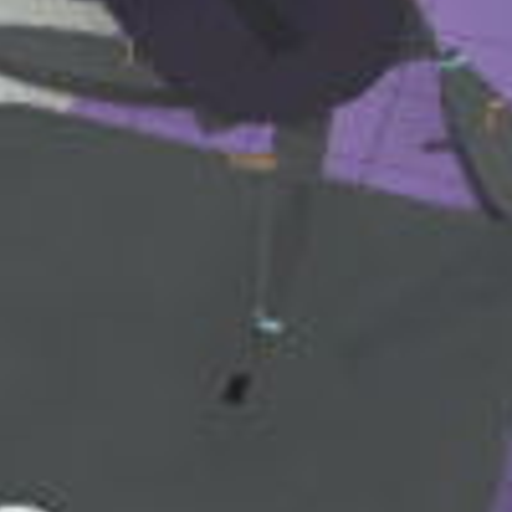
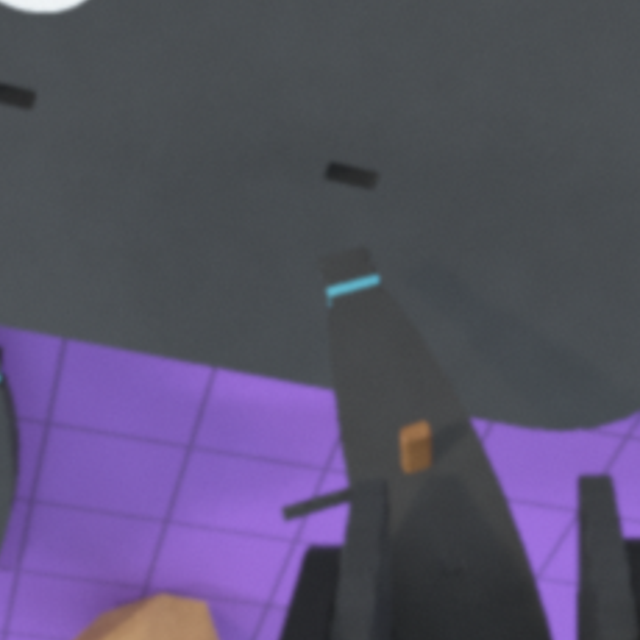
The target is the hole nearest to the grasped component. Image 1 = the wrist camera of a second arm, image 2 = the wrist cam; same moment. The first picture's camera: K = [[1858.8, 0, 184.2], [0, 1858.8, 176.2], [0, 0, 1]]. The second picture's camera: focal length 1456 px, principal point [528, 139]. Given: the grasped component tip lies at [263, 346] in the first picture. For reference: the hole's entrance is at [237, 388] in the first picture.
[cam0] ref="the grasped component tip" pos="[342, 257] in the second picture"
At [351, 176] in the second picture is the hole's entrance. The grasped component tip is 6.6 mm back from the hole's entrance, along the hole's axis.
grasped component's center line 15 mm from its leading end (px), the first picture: [287, 207]
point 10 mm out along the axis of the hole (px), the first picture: [242, 317]
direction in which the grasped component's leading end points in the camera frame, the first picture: [-0.13, 0.92, 0.38]
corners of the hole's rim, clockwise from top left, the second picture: [329, 160], [380, 173], [373, 191], [322, 179]
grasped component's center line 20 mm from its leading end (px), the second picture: [420, 485]
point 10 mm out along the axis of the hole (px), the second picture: [344, 271]
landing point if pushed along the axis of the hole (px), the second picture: [347, 196]
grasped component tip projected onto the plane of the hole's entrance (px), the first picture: [260, 392]

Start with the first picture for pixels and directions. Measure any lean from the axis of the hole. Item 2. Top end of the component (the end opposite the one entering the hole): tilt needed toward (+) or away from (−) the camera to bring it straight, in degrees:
18.5°

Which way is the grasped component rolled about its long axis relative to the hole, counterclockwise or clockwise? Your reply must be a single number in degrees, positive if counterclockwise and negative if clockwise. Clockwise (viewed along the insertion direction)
19.7

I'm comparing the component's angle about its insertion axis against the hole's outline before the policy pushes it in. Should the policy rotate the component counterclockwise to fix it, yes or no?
No.

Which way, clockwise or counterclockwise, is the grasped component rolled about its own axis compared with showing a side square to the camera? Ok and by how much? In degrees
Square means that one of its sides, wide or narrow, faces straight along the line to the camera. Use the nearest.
Unclear from this view: somewhere between 28.0° clockwise and 15.0° counterclockwise. I'd look again from closer, or from another side.
